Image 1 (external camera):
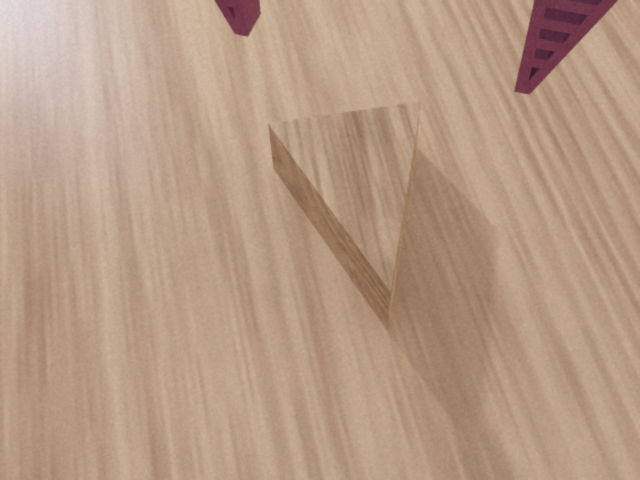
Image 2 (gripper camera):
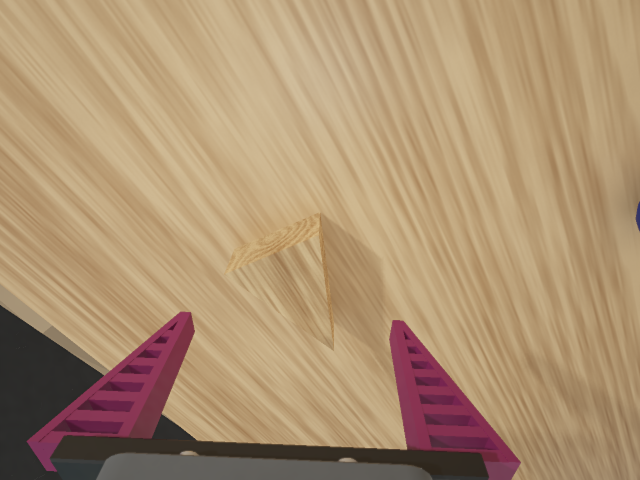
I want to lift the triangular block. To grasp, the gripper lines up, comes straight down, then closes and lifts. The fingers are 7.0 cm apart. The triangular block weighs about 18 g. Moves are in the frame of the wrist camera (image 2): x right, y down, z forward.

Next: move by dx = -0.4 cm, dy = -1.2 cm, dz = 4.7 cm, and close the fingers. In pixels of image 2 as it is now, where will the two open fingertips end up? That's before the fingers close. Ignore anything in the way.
(217, 275) and (362, 281)

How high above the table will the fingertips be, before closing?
0.8 cm

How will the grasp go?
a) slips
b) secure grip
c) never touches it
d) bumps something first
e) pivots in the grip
b

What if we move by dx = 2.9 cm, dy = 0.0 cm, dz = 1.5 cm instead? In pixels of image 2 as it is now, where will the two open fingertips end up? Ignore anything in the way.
(278, 313) and (456, 320)

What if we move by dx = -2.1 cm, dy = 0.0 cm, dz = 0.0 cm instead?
(135, 323) and (332, 331)

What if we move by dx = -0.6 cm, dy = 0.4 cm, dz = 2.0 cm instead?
(194, 321) and (365, 328)

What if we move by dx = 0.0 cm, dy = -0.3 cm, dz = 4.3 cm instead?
(224, 296) and (373, 302)
